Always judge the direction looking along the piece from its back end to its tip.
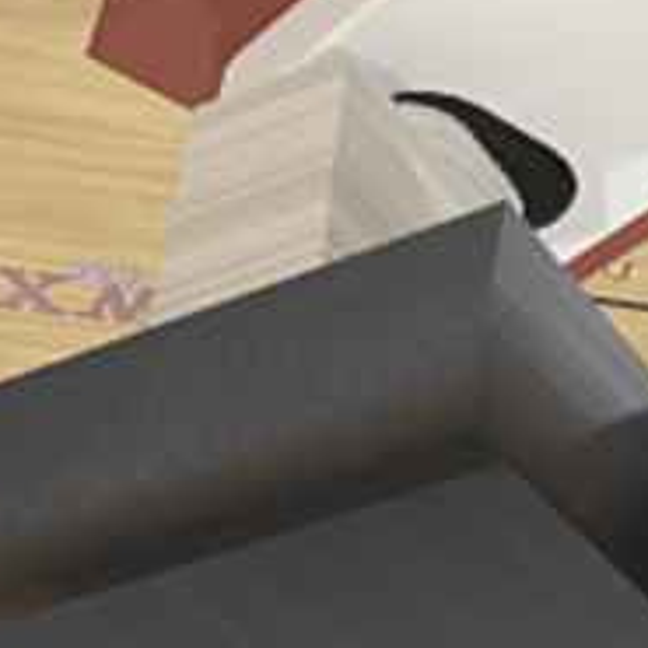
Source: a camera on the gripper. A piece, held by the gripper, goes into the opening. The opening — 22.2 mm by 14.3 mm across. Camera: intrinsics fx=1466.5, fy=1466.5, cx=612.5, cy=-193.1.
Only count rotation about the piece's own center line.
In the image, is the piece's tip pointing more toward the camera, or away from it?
away

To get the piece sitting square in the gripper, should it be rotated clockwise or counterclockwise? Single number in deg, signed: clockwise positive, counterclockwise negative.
24
